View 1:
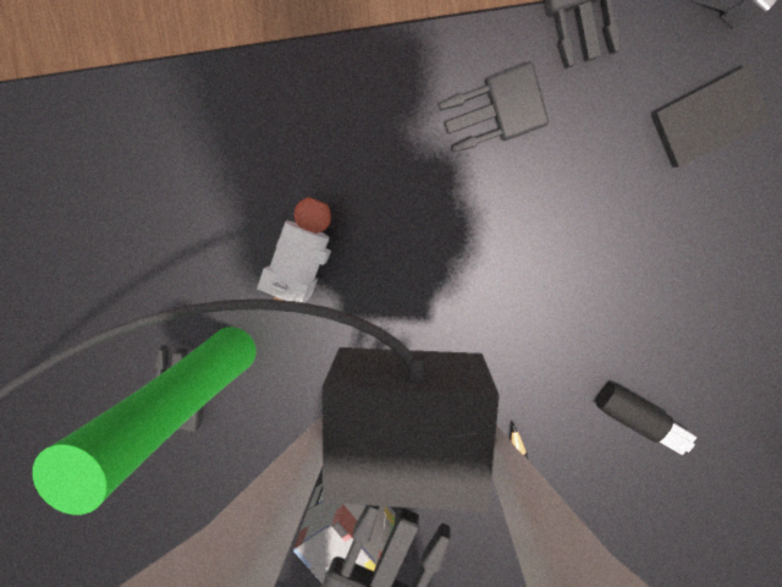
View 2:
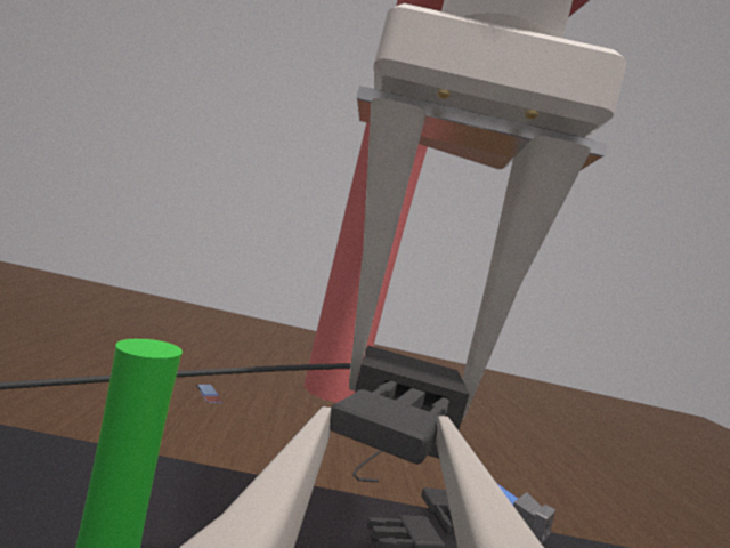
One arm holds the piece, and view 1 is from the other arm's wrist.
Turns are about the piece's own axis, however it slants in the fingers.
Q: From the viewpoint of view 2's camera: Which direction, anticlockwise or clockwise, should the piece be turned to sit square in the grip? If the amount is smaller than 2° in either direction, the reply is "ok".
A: anticlockwise

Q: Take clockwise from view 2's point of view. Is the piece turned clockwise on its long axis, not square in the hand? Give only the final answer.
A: yes

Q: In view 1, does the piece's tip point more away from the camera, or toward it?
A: toward

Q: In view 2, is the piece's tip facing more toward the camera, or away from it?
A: away
